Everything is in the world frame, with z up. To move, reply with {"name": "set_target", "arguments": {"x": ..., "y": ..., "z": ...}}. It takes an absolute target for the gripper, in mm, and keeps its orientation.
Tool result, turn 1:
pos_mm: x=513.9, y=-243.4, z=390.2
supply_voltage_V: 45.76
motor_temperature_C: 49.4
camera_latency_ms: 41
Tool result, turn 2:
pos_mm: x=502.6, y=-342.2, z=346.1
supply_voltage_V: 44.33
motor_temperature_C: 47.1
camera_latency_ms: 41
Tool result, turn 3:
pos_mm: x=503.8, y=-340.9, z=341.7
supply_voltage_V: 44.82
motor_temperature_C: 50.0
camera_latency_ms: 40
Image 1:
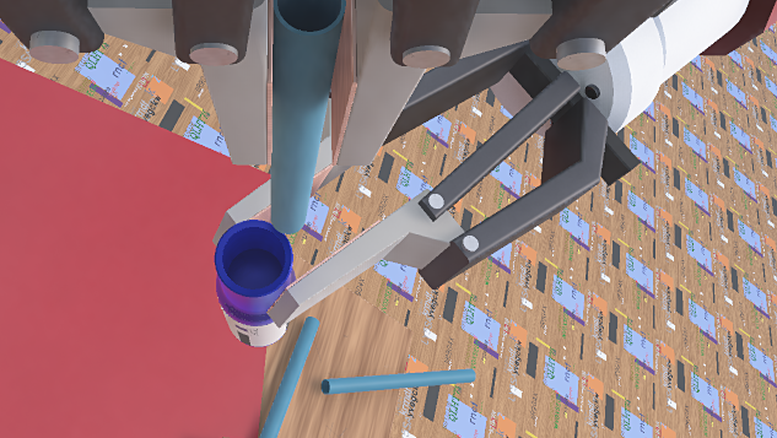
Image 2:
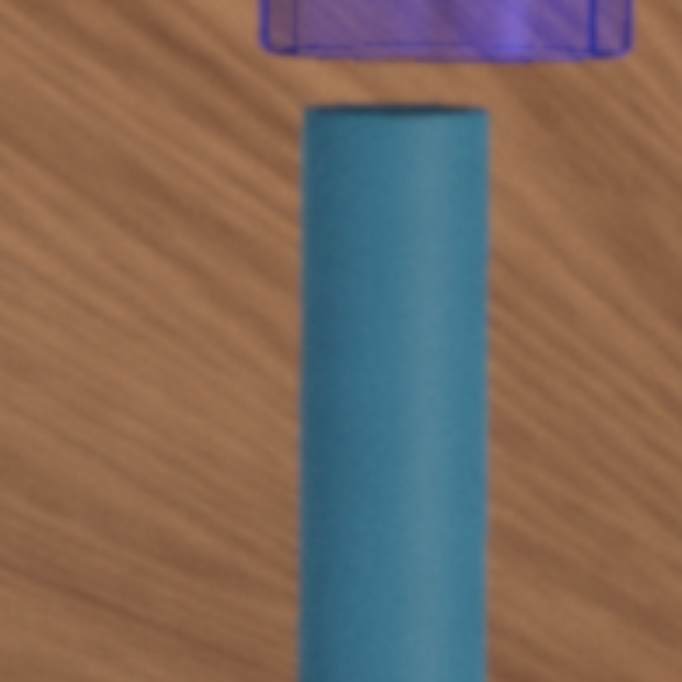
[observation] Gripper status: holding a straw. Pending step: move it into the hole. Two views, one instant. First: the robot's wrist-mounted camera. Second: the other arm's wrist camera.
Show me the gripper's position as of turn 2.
x=502.6, y=-342.2, z=346.1
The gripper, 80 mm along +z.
{"name": "set_target", "arguments": {"x": 503.8, "y": -340.9, "z": 421.7}}
